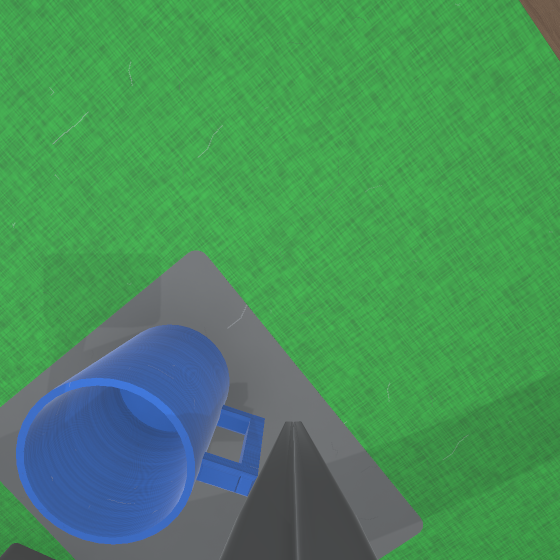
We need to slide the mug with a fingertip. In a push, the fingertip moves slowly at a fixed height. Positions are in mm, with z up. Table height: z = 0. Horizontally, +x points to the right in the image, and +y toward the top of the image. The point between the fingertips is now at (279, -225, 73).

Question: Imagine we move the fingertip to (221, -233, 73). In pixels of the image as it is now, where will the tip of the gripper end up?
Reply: (171, 445)

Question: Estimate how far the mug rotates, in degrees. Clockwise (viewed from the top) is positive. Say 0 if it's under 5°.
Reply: 0

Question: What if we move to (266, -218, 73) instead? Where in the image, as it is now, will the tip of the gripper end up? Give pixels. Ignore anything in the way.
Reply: (266, 415)

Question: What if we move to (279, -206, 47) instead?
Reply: (292, 369)
